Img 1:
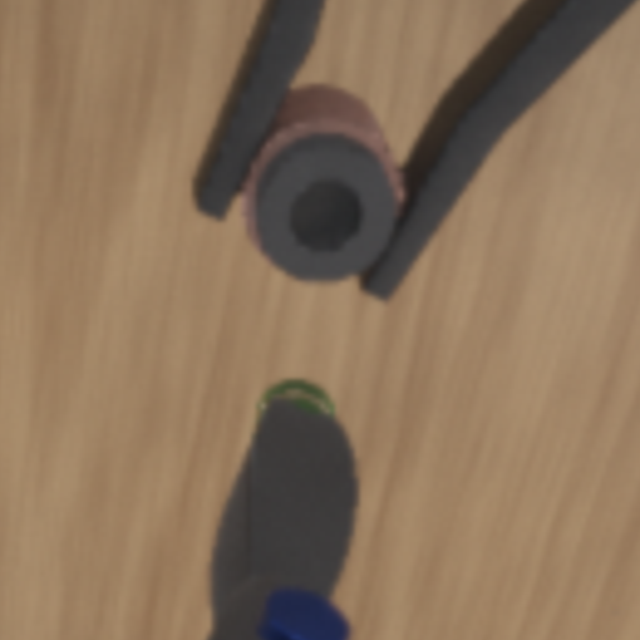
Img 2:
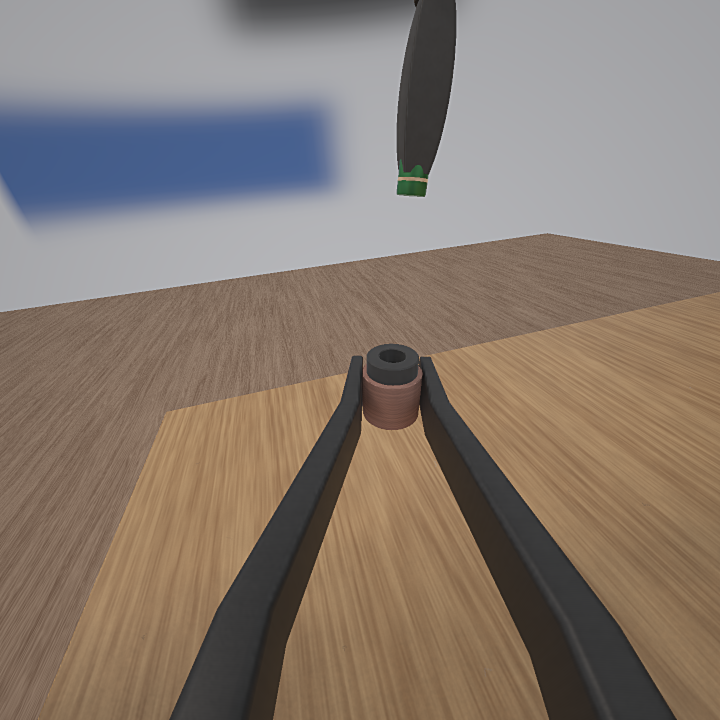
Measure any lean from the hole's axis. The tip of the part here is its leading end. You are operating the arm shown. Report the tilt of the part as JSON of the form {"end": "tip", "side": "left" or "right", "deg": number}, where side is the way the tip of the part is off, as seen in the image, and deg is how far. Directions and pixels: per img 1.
{"end": "tip", "side": "right", "deg": 6.8}
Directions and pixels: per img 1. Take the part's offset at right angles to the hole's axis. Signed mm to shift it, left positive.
-7.8 mm
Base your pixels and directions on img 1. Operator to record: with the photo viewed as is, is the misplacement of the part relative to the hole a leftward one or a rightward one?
Leftward
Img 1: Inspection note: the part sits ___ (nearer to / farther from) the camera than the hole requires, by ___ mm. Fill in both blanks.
Farther from, 3.3 mm
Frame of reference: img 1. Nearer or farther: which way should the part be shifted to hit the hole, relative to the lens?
Nearer
